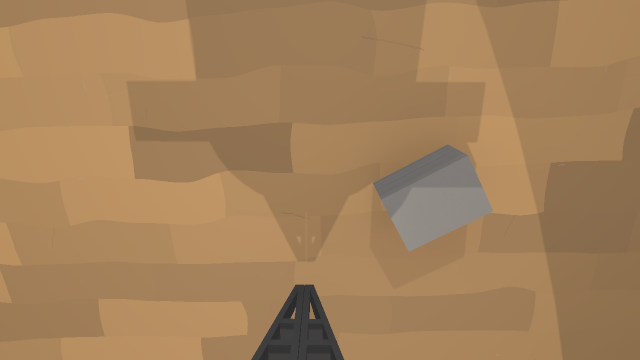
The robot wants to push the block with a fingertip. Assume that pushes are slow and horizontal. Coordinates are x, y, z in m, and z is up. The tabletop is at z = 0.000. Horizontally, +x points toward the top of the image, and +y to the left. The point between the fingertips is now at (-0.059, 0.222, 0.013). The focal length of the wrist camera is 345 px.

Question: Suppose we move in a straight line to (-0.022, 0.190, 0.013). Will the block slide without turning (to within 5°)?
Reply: No.

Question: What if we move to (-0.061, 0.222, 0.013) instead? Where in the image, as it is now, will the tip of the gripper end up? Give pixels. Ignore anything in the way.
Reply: (304, 294)
